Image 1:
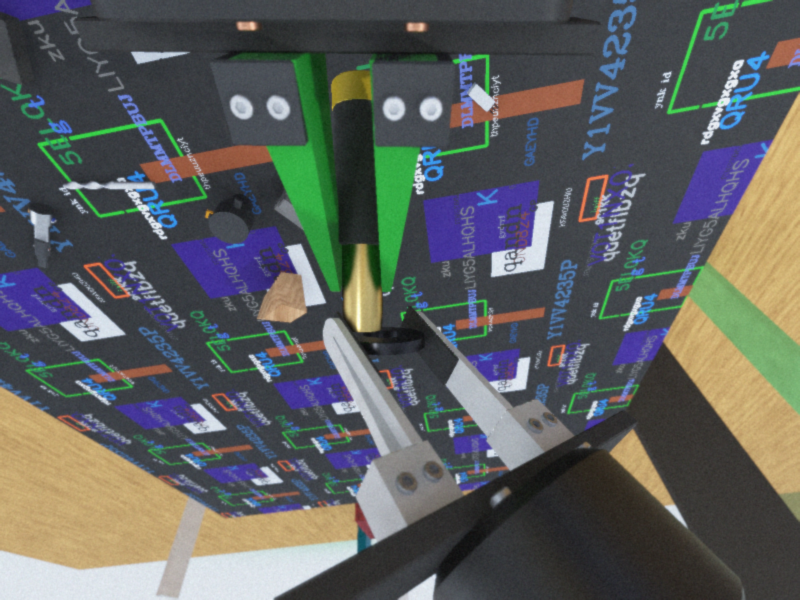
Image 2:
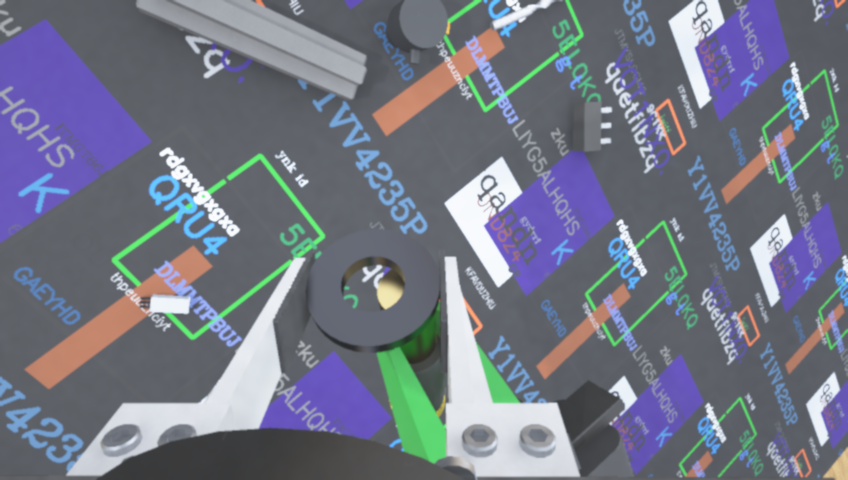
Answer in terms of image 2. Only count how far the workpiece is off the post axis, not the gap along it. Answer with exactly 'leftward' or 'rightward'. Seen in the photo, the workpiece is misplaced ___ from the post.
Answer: leftward
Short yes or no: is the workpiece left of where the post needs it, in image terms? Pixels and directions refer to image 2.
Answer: Yes
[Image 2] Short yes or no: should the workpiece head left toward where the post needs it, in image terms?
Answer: No
